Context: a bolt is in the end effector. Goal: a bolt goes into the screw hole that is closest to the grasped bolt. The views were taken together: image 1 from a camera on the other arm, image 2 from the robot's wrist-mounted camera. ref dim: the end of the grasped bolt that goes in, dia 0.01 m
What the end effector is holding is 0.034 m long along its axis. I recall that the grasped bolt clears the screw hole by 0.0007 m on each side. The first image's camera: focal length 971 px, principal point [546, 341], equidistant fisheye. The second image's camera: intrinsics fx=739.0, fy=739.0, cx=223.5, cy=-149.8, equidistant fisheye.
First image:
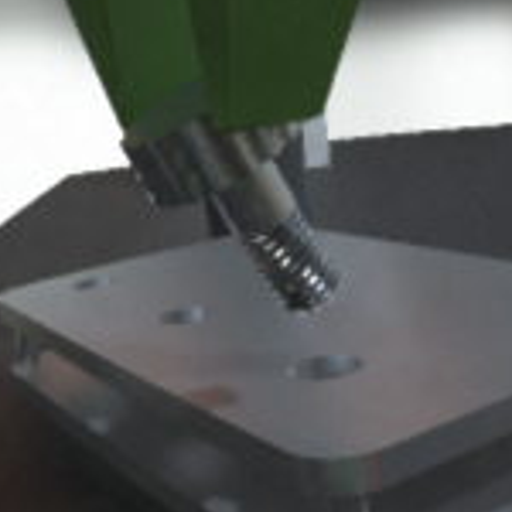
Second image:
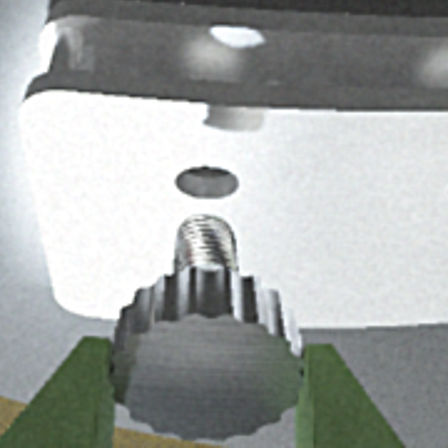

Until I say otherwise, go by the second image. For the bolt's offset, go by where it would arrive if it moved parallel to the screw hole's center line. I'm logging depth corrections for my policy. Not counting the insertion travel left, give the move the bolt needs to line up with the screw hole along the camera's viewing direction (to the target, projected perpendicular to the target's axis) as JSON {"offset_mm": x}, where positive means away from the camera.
{"offset_mm": 1.0}

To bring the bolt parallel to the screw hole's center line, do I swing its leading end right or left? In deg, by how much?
2° right

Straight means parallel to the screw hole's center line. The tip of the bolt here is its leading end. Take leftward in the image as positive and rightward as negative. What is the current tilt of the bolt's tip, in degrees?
2°

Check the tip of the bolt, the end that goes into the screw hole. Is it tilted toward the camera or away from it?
Away from it

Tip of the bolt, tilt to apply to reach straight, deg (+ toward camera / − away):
26°
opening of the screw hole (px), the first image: [326, 367]
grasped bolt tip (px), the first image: [312, 296]
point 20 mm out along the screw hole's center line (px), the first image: [311, 235]
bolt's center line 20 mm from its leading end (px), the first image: [245, 184]
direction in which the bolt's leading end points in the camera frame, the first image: [0.35, 0.74, 0.57]
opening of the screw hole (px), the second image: [206, 183]
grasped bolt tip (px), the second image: [204, 236]
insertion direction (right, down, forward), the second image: [0.02, -0.50, 0.86]
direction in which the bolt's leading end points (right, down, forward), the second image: [-0.03, -0.07, 1.00]
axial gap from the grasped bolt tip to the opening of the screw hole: 11.2 mm
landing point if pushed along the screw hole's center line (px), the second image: [206, 180]
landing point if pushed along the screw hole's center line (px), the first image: [321, 368]

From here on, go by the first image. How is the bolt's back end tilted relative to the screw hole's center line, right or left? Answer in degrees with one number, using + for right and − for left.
-22

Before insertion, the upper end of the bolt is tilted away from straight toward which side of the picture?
Left
